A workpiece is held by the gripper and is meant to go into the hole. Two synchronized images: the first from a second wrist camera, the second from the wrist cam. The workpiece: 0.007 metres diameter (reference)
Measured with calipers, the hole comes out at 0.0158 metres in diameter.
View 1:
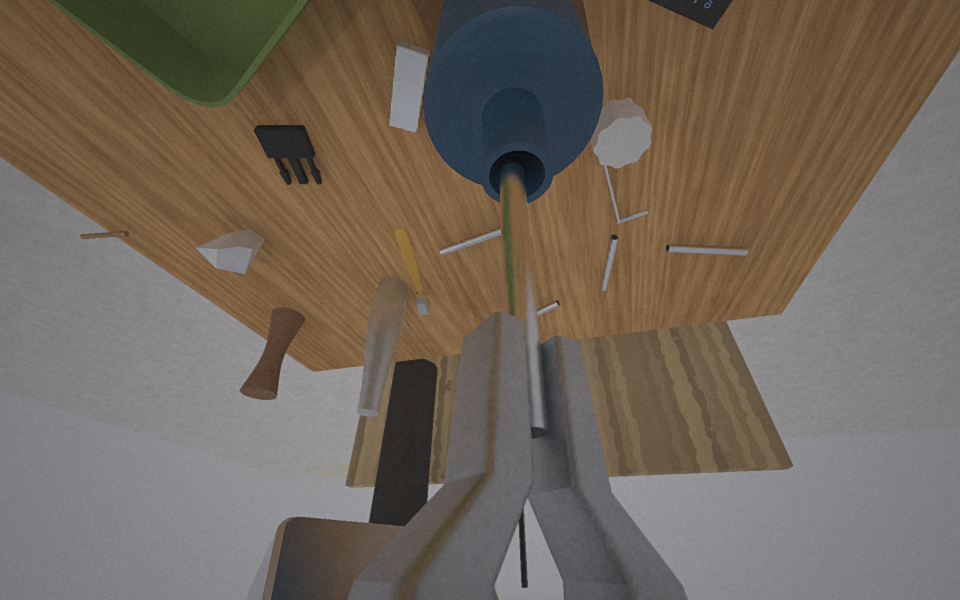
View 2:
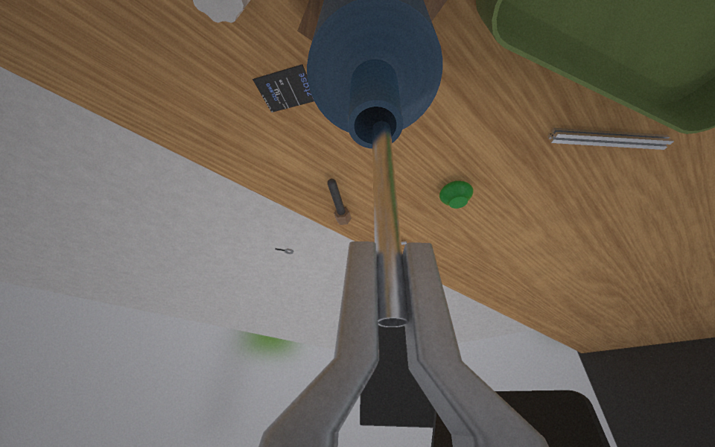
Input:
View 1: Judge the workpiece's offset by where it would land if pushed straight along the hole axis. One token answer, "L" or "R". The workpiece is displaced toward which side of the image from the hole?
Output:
L
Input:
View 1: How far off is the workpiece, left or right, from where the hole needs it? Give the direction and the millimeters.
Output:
1.3 mm left
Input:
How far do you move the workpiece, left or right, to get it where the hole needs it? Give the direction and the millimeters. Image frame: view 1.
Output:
1.3 mm right
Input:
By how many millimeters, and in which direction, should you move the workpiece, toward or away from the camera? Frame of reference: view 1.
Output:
1.8 mm away from the camera
